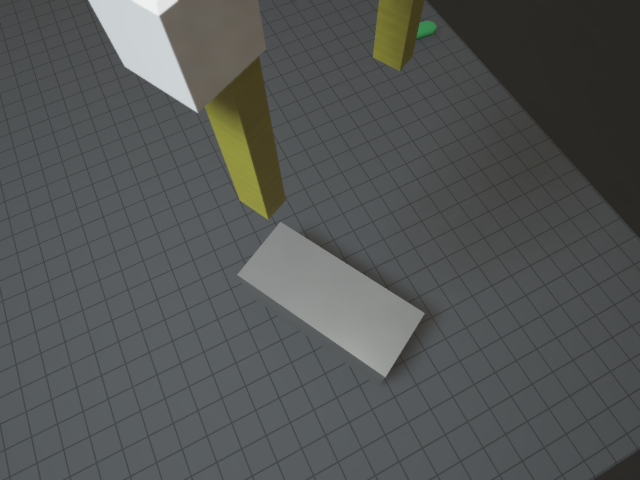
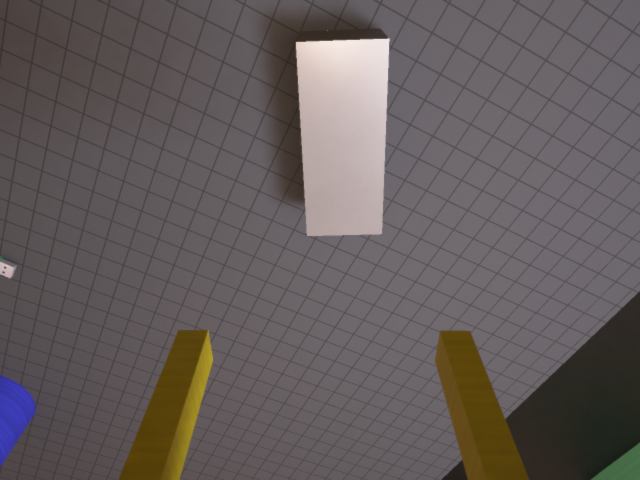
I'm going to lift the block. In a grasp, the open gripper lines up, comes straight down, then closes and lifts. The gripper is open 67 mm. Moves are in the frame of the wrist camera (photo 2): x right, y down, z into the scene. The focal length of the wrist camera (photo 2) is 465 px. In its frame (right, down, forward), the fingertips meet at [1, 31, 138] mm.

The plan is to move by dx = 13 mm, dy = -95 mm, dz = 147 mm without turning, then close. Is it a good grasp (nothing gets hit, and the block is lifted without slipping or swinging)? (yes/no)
yes

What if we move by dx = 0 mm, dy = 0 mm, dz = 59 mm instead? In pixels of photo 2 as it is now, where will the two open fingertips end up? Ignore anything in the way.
[243, 312] and [401, 312]

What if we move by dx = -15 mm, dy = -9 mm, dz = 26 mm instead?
[185, 300] and [374, 301]
